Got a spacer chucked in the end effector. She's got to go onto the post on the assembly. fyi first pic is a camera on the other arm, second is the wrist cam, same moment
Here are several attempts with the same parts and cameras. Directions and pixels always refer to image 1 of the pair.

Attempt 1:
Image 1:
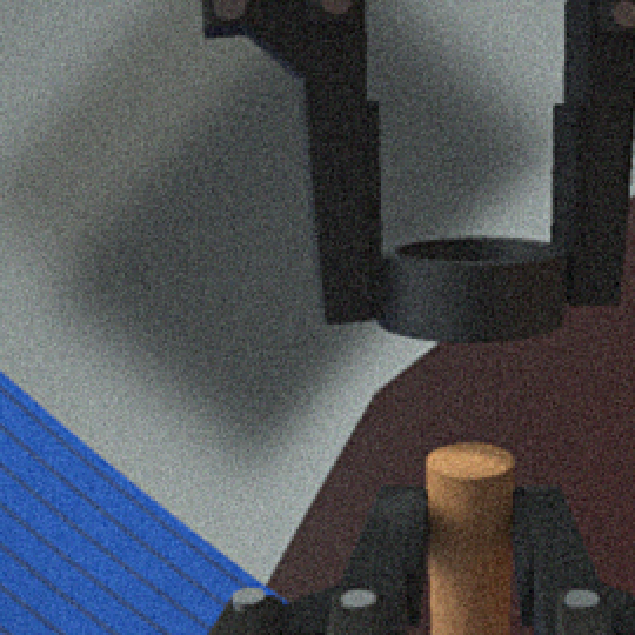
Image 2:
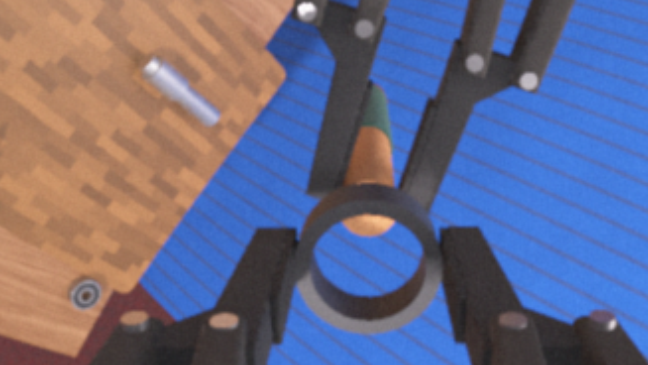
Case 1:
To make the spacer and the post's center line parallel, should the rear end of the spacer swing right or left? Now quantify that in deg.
0 degrees
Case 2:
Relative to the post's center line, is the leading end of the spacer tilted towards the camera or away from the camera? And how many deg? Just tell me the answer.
0 degrees
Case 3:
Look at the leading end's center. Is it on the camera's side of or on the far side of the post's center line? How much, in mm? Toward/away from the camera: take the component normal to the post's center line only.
0 mm
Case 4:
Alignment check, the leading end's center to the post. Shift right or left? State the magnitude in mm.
0 mm
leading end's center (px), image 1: (470, 318)
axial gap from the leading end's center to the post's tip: 26 mm

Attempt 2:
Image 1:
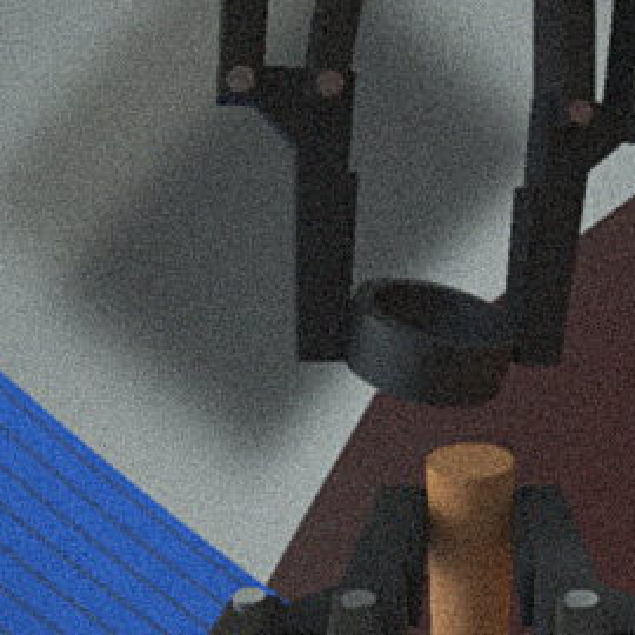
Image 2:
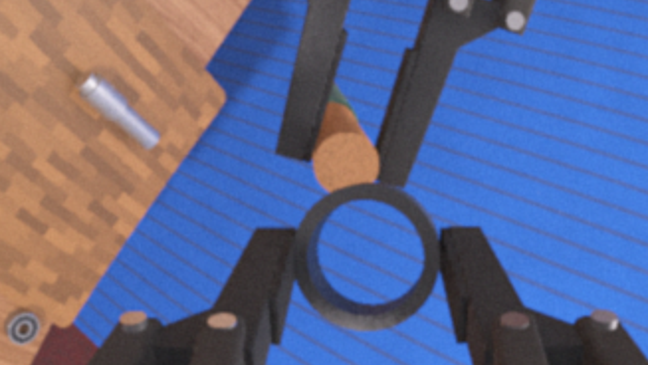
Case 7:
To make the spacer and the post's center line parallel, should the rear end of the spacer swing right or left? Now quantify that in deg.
left, 15 degrees
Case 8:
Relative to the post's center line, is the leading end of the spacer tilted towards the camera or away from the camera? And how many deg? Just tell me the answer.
away, 8 degrees
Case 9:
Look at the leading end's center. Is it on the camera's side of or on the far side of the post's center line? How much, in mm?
far side, 16 mm
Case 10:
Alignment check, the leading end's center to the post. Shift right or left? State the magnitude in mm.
right, 9 mm
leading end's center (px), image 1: (421, 366)
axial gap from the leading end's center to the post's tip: 13 mm

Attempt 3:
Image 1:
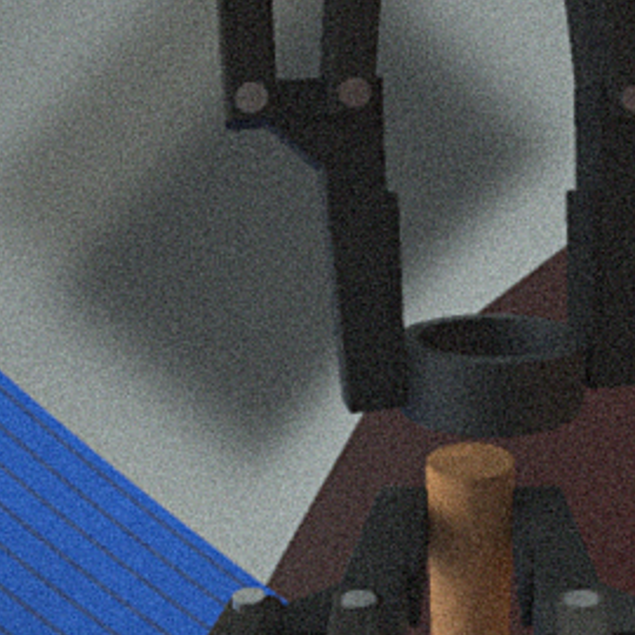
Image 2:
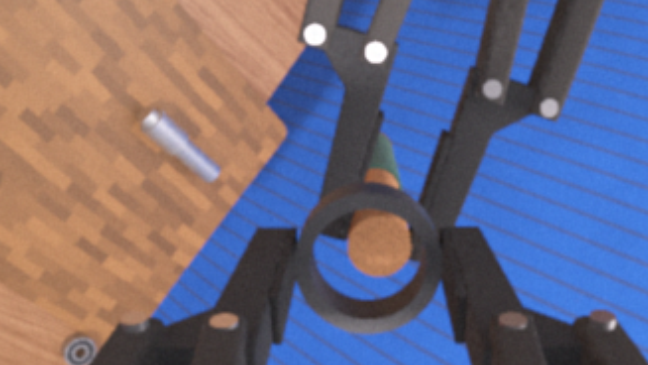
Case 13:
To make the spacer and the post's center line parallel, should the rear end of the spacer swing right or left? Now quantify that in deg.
0 degrees
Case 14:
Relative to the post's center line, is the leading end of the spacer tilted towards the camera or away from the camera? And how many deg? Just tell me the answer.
0 degrees
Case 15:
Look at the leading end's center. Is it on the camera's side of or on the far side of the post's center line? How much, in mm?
camera's side, 2 mm
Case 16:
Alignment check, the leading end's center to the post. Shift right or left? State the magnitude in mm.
left, 4 mm
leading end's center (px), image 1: (490, 402)
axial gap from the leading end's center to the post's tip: 12 mm

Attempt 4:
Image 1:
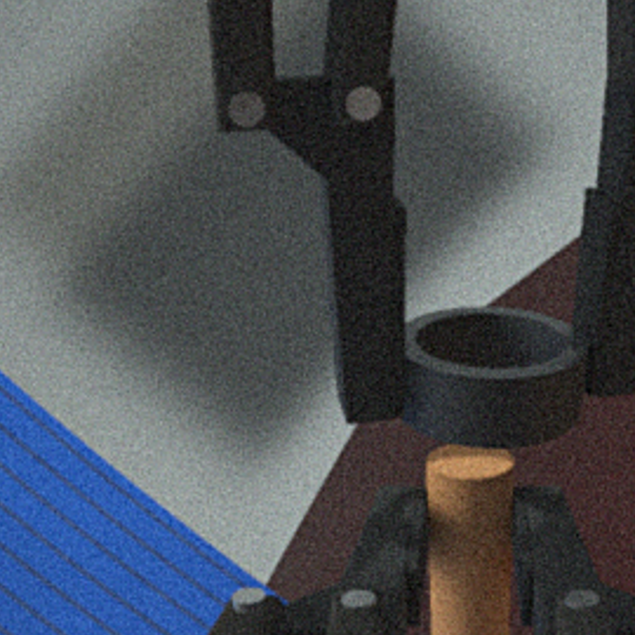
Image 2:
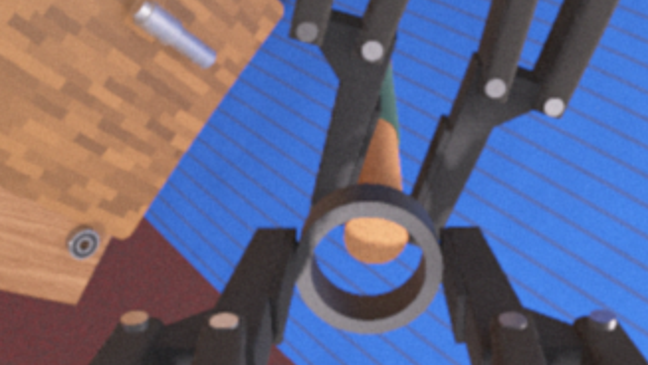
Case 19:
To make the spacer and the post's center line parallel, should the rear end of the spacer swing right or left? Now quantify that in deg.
left, 2 degrees
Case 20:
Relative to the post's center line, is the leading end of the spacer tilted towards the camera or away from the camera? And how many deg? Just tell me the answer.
away, 6 degrees
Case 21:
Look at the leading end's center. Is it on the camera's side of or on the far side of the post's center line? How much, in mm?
camera's side, 4 mm
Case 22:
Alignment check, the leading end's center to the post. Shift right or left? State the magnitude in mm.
left, 3 mm
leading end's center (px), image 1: (488, 404)
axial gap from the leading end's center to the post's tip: 12 mm

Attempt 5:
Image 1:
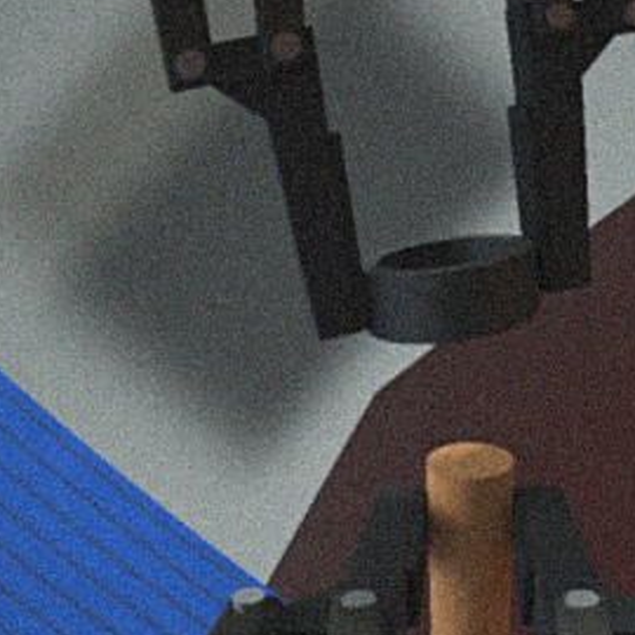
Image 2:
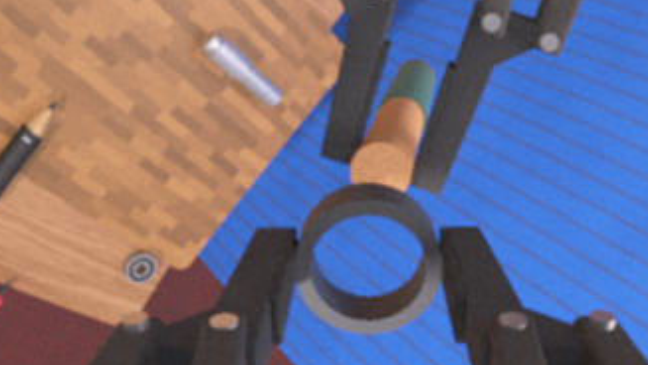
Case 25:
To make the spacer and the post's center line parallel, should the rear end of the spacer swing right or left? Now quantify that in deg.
right, 7 degrees
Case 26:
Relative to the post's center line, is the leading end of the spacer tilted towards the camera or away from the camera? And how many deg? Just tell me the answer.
away, 2 degrees
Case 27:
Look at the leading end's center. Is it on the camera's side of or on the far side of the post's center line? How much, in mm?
far side, 10 mm
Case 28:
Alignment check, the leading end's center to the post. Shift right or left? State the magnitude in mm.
right, 3 mm
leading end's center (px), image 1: (453, 316)
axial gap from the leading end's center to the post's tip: 24 mm

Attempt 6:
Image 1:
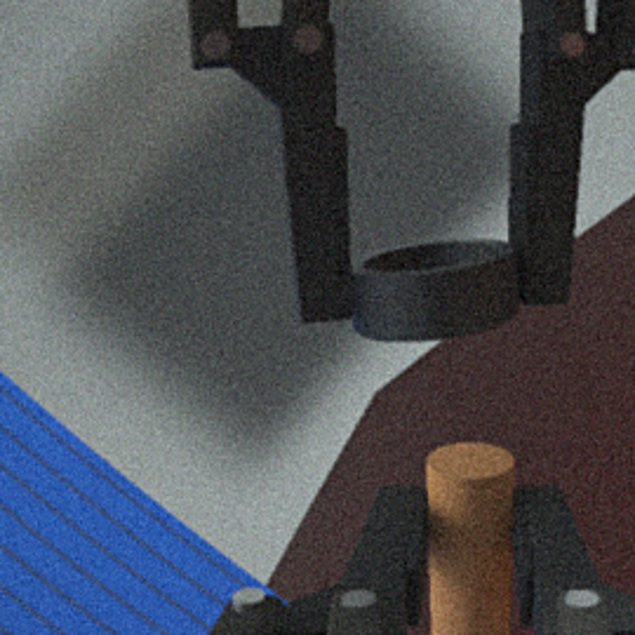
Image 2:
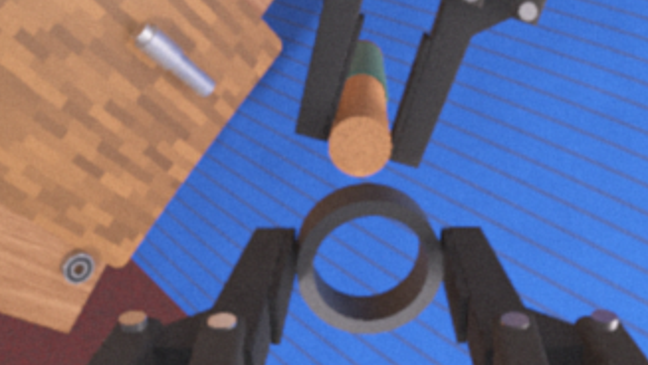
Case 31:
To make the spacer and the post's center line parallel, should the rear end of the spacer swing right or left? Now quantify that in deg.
right, 6 degrees
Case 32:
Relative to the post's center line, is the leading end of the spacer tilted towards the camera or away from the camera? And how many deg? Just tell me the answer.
away, 2 degrees
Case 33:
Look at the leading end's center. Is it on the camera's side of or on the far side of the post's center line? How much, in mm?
far side, 17 mm
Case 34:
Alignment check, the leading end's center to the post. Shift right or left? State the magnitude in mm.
right, 6 mm
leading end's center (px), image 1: (436, 316)
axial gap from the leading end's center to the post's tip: 23 mm
